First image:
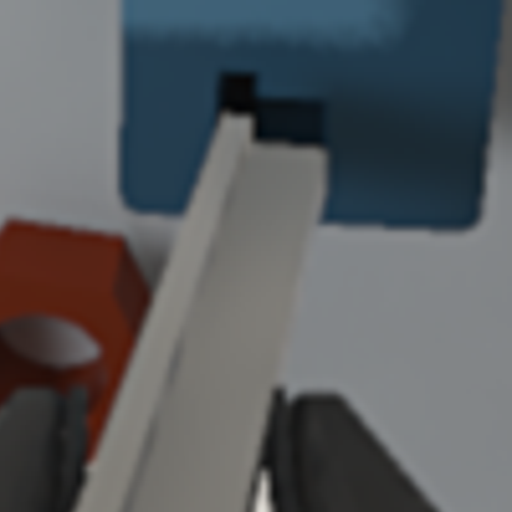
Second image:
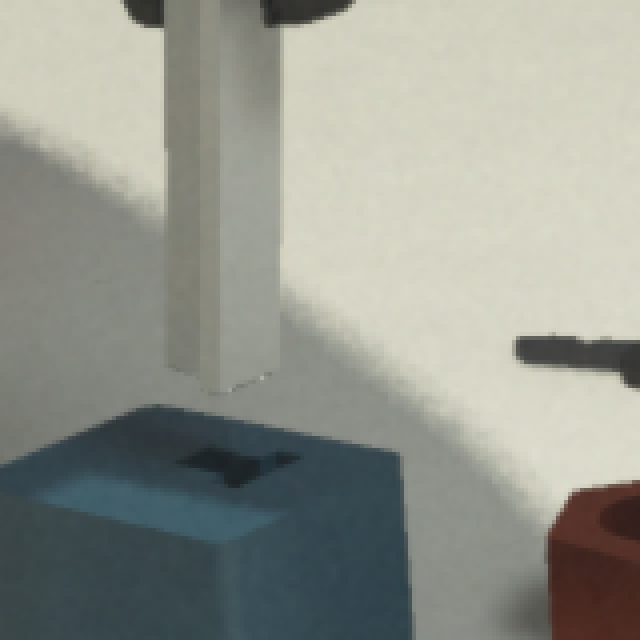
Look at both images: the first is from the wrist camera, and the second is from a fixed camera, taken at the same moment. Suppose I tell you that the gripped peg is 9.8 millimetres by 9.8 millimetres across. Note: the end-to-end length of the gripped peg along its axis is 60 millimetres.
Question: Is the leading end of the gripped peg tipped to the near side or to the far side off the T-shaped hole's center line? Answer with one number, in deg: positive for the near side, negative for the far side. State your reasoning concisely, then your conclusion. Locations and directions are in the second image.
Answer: If it were straight, the gripped peg would be seen about 73° from end-on
It's seen about 69° from end-on
Its back end leans 73 - 69 = 4° to the near side, so its leading end points to the far side
Answer: -4

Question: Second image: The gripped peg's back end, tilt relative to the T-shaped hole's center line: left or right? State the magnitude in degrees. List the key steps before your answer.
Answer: Leading end at (214, 375)
30 mm back along its center line: (214, 103)
If it were straight, that would be at (191, 99)
The difference has a component of 23.0 px right
At about 9.64 px/mm, that's 23.0 / 9.64 = 2.4 mm
Its back end leans asin(2.4 / 30) = 5° that way, so its leading end points left
Answer: Right, 5°

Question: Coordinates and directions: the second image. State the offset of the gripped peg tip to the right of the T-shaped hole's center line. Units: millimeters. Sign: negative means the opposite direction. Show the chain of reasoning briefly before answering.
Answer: Leading end at (214, 375), T-shaped hole at (230, 462)
Gap along the axis ≈ 9.9 mm
Pushed straight in, it lands at (222, 464)
Its miss has a component of 8.0 px left
Scale that way ≈ 9.38 px/mm
Offset = 8.0 / 9.38 = 0.9 mm
Answer: -0.9

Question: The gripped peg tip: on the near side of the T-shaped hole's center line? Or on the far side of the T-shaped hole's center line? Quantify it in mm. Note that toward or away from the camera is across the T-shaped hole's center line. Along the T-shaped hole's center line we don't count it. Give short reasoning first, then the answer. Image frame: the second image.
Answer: The second image: leading end at (214, 375), T-shaped hole at (230, 462)
The first image: leading end at (274, 164), T-shaped hole at (272, 124)
Let g be the gap along the axis, d the offset away from the second image's camera, and s the offset to the right in the second image
s ≈ -0.9 mm
In the second image it looks 9.3 mm out along the axis: 0.95 g + 0.33 d = 9.3
In the first image it looks 0.4 mm across the axis (right is positive): 0.69 d - 0.72 s = 0.4
Solving: g = 9.9 mm, d = -0.4 mm
Answer: Near side, 0.4 mm
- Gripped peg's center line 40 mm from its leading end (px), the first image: (200, 422)
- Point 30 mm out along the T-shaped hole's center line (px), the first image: (262, 284)
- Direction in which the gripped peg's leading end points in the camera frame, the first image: [0.17, -0.34, 0.92]
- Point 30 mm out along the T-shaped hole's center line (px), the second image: (207, 190)
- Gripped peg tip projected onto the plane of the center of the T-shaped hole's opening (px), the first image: (277, 117)

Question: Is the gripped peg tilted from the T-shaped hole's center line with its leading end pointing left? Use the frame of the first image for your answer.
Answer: No

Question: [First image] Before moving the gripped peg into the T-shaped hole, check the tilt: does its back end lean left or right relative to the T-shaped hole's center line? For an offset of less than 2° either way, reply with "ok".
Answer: Left
